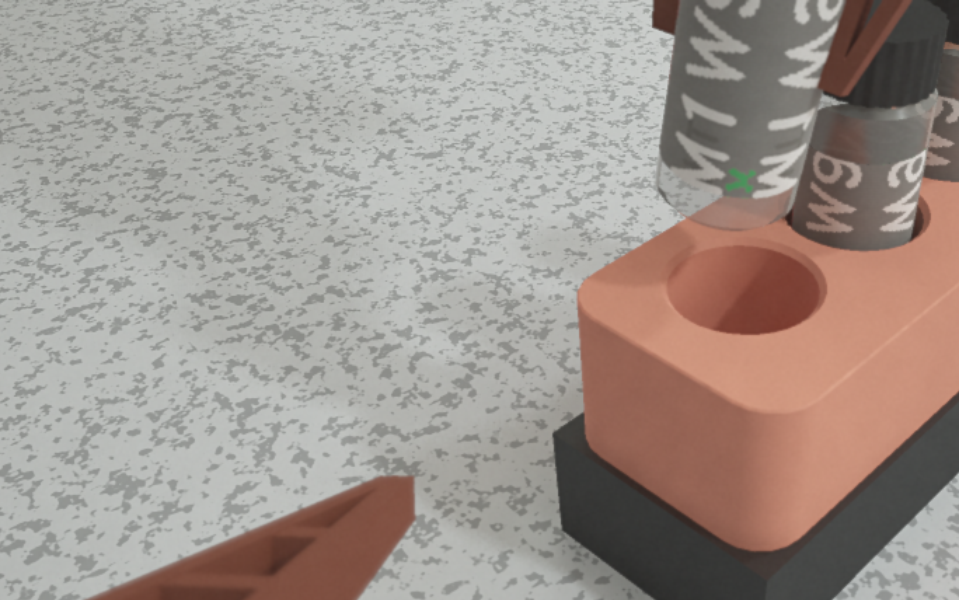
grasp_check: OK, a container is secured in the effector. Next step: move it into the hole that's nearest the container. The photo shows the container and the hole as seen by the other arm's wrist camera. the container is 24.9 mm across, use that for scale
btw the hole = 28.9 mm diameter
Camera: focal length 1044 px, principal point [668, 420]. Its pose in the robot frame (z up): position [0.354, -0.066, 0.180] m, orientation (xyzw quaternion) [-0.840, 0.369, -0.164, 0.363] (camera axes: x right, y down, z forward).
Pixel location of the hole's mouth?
[743, 283]
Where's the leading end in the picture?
[723, 195]
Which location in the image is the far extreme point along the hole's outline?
[745, 240]
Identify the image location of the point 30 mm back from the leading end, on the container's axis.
[755, 35]
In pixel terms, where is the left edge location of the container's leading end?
[665, 186]
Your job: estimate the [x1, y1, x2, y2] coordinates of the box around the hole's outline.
[666, 240, 820, 330]
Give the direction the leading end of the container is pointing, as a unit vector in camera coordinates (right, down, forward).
[-0.13, 0.68, 0.72]
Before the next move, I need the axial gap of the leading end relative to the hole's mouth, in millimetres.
17 mm
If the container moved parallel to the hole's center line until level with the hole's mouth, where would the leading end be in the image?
[719, 276]
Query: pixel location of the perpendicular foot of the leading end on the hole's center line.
[748, 201]
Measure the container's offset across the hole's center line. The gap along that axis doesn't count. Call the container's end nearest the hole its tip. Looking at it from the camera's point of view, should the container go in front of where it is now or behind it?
front
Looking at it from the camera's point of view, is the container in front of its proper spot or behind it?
behind
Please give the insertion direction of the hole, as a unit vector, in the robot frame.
[0.00, 0.00, -1.00]
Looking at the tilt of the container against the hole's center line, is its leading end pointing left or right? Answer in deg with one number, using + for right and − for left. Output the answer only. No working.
-7
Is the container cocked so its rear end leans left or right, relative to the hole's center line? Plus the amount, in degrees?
Right, 7°
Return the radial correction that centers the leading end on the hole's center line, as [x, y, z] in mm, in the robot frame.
[1.5, -4.7, 0.0]
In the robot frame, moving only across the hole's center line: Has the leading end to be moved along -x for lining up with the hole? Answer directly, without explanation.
No
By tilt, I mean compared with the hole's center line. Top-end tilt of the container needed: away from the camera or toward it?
The top end needs tilting 3° away from the camera.
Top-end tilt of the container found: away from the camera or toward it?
The top end is tilted 3° toward the camera.
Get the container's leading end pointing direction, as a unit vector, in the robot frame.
[-0.04, 0.13, -0.99]
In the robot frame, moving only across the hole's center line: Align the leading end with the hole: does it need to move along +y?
No
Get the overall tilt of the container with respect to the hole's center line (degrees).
8°
